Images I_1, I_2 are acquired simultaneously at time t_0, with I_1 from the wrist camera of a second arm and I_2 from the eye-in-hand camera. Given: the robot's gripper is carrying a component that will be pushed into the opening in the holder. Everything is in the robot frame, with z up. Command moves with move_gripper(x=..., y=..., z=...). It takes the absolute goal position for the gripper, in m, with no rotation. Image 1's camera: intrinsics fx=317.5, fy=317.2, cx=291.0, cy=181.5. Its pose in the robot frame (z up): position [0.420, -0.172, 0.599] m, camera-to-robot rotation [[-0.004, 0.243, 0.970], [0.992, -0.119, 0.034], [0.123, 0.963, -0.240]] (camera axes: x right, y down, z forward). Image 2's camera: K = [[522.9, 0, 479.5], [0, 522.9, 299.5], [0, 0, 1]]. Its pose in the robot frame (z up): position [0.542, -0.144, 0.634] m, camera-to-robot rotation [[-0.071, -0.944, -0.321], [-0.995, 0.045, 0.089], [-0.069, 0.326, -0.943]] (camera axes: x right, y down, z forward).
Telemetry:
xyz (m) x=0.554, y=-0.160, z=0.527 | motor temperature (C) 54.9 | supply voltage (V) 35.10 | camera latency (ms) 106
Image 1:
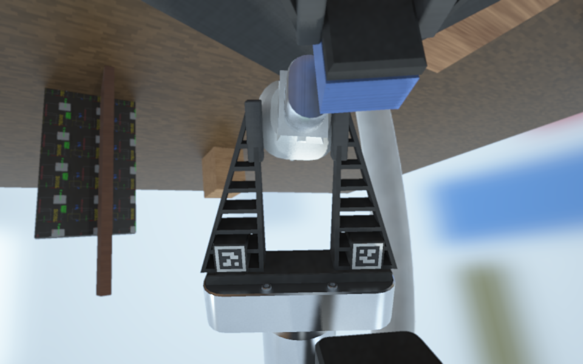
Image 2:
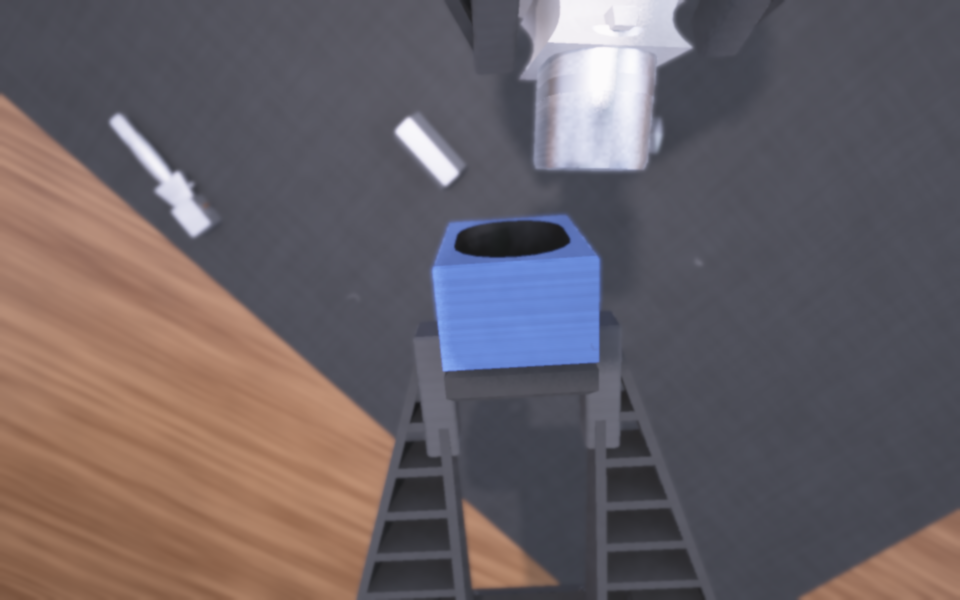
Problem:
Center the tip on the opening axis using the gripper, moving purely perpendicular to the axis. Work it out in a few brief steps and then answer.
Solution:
Now at x=0.554, y=-0.160, z=0.527
Move by x=0.000, y=0.015, z=0.001
x: 0.554 + 0.000 = 0.554
y: -0.160 + 0.015 = -0.145
z: 0.527 + 0.001 = 0.528
Answer: move_gripper(x=0.554, y=-0.145, z=0.528)
